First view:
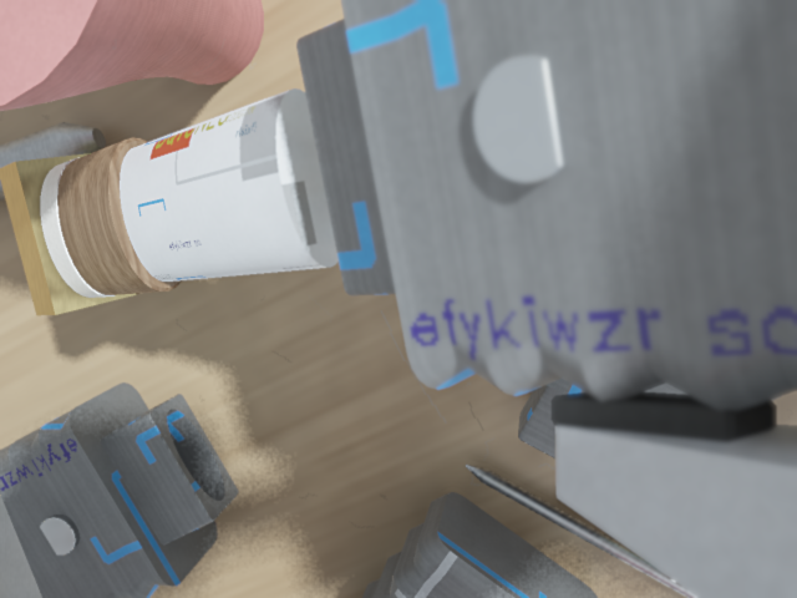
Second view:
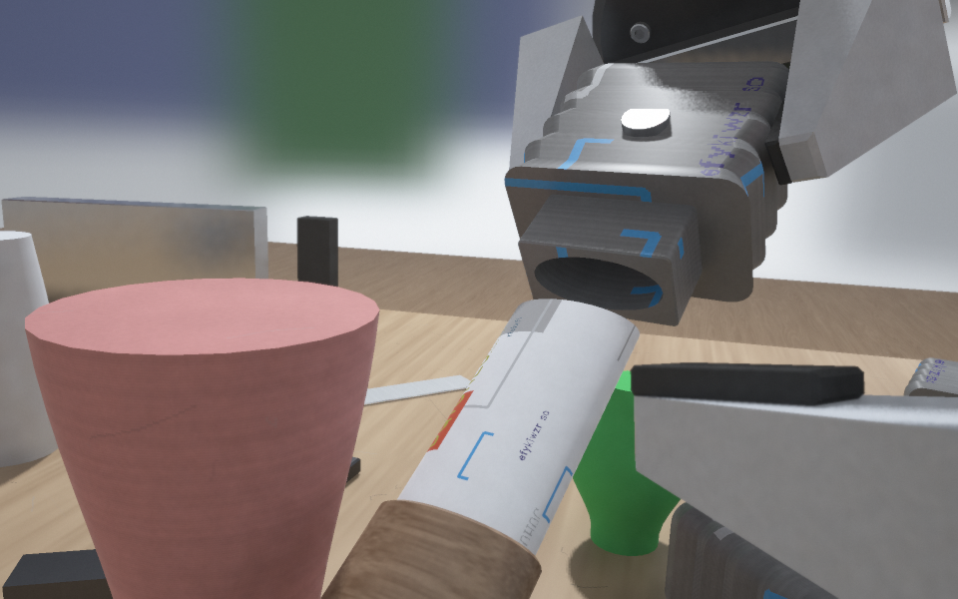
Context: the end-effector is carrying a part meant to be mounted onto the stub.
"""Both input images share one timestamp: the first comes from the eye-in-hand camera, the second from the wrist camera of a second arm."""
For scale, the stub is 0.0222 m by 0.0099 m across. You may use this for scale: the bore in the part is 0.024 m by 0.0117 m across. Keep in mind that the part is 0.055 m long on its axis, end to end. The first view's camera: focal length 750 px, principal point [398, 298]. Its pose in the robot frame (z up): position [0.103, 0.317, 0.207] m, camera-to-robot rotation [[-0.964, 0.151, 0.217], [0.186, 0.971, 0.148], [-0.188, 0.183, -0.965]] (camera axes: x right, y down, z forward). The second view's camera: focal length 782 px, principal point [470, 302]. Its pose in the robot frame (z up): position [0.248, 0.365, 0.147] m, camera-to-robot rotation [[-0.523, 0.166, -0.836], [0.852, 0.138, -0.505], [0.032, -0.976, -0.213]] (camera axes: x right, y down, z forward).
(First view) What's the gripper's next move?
It's lined up and straight, so slide it straight on.
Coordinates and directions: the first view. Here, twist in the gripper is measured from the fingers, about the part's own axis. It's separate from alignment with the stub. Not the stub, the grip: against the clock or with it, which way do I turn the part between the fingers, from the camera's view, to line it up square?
with
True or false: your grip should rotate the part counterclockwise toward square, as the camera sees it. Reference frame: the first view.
False
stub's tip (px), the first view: [313, 179]
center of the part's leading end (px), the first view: [370, 163]
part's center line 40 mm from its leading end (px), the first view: [727, 84]
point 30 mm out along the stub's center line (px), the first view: [510, 135]
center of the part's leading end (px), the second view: [596, 283]
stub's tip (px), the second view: [575, 322]
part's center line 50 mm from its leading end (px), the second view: [682, 129]
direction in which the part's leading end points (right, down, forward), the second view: [-0.46, 0.67, -0.58]
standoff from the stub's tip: 10 mm
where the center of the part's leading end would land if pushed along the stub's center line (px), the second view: [573, 323]
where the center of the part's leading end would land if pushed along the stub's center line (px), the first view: [315, 175]
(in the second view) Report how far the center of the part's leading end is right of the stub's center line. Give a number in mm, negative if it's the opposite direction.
0
